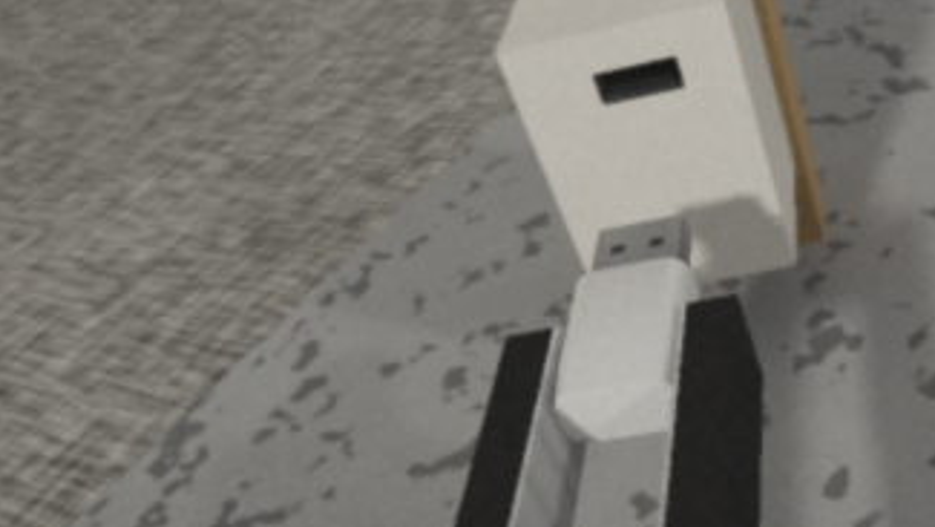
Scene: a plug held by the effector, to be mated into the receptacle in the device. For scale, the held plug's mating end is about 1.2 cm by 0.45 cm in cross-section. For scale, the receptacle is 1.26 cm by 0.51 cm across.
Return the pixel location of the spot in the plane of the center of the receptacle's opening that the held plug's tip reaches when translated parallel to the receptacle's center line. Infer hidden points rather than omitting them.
[658, 149]
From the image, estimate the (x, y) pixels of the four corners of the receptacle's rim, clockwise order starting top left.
[591, 74], [676, 55], [686, 87], [602, 106]
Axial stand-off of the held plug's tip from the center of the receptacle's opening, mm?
22.0 mm
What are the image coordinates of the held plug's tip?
[646, 234]
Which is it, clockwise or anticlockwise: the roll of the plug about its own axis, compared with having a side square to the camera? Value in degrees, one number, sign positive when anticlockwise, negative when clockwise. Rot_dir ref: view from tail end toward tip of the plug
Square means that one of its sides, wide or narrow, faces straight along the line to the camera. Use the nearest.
24.4
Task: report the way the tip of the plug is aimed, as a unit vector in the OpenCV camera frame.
[0.04, -0.68, 0.73]
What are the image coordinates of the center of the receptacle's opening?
[638, 81]
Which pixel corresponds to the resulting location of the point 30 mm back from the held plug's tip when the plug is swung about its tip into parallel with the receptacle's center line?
[623, 382]
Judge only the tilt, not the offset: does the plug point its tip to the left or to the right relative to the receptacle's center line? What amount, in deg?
0.0 degrees
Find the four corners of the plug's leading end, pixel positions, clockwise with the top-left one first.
[598, 229], [684, 212], [693, 239], [609, 256]
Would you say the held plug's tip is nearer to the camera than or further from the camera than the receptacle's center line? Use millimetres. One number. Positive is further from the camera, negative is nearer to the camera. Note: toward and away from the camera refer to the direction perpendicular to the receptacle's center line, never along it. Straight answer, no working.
10.3
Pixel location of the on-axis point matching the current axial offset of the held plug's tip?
[623, 163]
